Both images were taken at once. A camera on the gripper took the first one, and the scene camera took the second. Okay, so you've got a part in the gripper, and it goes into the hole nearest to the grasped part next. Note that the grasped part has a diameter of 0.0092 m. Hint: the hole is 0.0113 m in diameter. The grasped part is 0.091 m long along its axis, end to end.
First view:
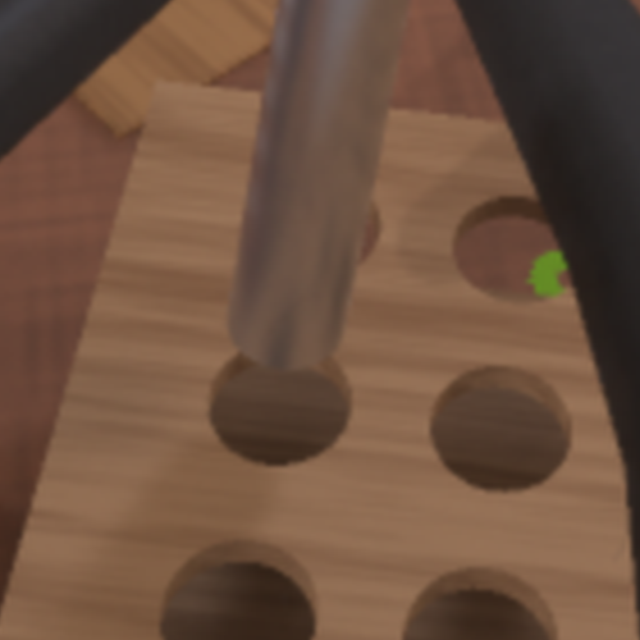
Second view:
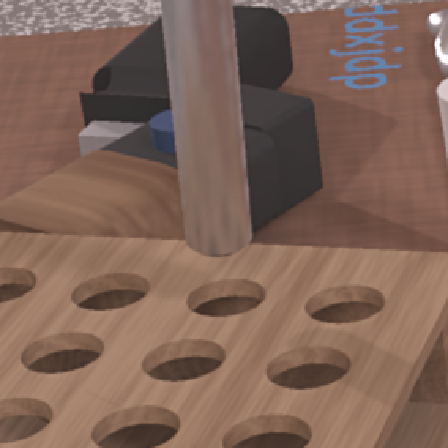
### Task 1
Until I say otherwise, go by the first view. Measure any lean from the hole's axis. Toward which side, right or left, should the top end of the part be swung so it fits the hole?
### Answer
left

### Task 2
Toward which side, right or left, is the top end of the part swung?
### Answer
right

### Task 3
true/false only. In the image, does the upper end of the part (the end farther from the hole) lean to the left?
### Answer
false

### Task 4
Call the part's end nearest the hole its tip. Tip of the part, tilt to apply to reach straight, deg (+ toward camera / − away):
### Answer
-3.7°

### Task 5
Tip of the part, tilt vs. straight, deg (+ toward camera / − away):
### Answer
3.7°

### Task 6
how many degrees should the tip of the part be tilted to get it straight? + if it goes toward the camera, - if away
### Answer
-3.7°
